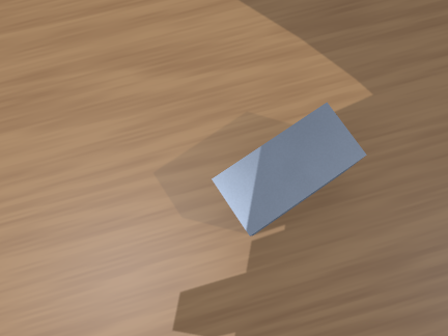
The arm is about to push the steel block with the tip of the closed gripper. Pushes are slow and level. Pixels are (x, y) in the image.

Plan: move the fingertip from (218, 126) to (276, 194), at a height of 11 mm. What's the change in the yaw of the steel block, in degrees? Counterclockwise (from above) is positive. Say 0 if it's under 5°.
43
